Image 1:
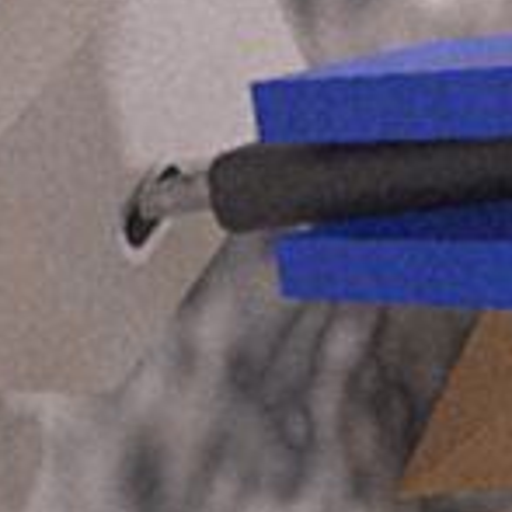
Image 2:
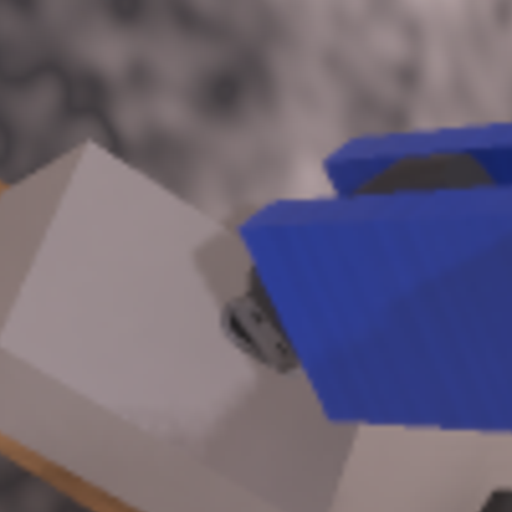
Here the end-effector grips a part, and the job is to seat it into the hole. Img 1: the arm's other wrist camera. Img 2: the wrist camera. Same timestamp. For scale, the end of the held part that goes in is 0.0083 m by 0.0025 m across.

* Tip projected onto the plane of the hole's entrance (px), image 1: (157, 197)
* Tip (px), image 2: (263, 336)
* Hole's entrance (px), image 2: (266, 338)
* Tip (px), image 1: (164, 196)
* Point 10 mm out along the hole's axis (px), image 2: (327, 317)

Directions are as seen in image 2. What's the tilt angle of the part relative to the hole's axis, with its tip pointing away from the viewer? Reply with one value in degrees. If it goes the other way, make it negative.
5

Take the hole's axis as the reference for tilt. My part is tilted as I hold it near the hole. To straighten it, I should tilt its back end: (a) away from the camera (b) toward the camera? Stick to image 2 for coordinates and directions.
a

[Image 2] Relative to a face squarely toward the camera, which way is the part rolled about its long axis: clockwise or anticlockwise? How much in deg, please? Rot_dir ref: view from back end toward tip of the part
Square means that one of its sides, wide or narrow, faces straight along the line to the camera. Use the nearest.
Anticlockwise, 6°
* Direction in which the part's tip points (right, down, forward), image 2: [-0.44, 0.29, 0.85]

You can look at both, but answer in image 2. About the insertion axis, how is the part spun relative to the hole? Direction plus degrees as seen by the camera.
CW 27°

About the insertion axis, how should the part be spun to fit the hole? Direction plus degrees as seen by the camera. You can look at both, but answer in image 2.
CCW 27°
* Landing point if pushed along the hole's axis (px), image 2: (259, 337)
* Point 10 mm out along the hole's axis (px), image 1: (263, 199)
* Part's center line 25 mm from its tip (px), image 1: (472, 155)
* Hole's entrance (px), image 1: (153, 206)
